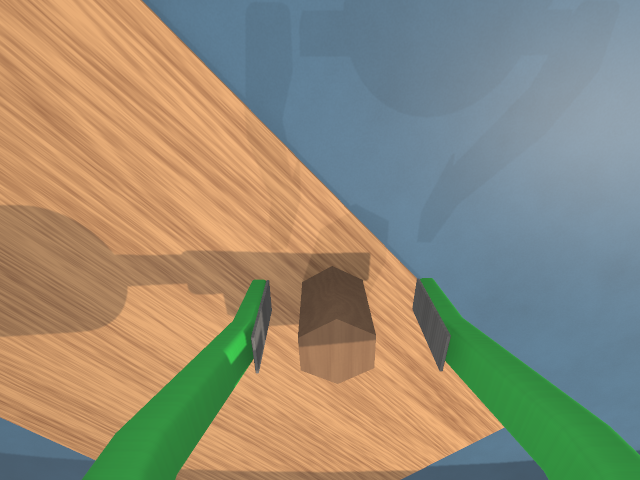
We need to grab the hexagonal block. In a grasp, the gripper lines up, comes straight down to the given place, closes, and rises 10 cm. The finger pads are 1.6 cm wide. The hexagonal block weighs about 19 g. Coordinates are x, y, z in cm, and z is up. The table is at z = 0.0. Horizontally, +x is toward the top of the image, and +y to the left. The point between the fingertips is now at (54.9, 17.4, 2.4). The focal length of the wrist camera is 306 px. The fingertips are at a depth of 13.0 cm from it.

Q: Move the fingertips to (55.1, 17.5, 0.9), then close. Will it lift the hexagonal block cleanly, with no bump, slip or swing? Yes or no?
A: No

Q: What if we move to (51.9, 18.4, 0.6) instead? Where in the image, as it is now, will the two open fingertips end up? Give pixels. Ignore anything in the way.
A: (261, 322) and (378, 321)

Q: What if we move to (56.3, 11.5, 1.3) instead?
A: (406, 254) and (545, 253)

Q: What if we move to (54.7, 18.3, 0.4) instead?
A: (258, 275) and (384, 274)
